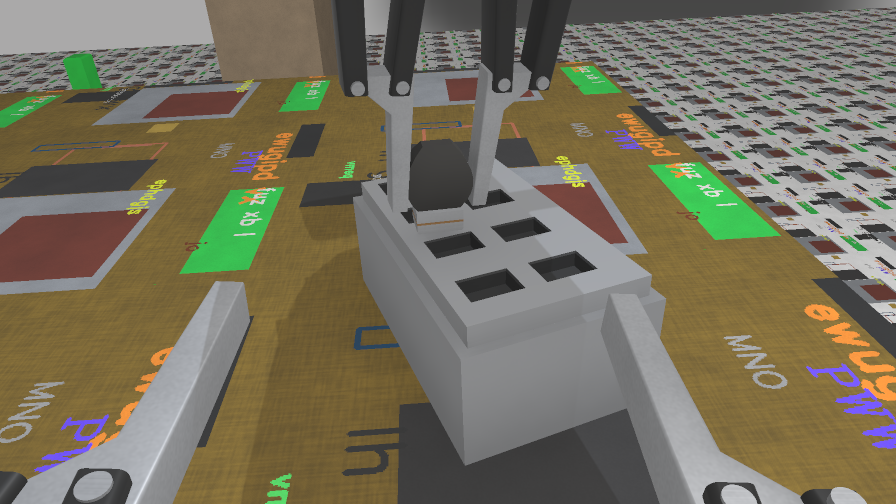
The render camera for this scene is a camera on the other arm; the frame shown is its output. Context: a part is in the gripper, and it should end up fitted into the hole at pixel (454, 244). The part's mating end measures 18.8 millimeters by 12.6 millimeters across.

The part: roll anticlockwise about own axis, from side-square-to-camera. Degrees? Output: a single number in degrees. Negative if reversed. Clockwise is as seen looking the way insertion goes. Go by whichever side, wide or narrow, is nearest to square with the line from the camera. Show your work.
Across its lower end, its midline runs from (416, 227) to (458, 222)
Square to the camera, that would run from (416, 225) to (459, 224)
So it's rolled about 10° anticlockwise
Final answer: 10
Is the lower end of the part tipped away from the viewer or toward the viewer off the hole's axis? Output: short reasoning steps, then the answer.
If it were straight, the part would be seen about 63° from end-on
It's seen about 59° from end-on
Its top leans 63 - 59 = 4° toward the viewer, so its lower end points away from the viewer
Final answer: away
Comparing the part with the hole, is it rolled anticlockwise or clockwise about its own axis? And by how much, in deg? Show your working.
Across its lower end, its midline runs from (416, 227) to (458, 222)
Matched to the hole, that would run from (417, 229) to (457, 220)
So it's rolled about 11° clockwise
Final answer: 11° clockwise
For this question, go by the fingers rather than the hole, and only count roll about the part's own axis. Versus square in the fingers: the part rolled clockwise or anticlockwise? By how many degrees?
6° clockwise
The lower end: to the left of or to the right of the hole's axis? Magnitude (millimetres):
6.5 mm left
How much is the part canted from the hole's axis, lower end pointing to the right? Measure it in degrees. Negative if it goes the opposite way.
-2
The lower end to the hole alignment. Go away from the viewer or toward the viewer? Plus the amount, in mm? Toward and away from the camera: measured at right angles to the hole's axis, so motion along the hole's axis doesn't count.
8.5 mm toward
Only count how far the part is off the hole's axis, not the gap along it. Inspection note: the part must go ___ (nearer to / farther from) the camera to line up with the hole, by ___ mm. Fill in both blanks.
Nearer to, 8.5 mm
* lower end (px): (437, 224)
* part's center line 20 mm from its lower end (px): (437, 181)
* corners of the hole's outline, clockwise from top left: (425, 242), (470, 232), (483, 246), (437, 257)
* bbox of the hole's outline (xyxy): [425, 232, 483, 257]
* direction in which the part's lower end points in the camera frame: [0.00, 0.84, 0.55]
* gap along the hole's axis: 4.9 mm
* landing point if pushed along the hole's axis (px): (438, 235)
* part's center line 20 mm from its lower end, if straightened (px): (435, 180)
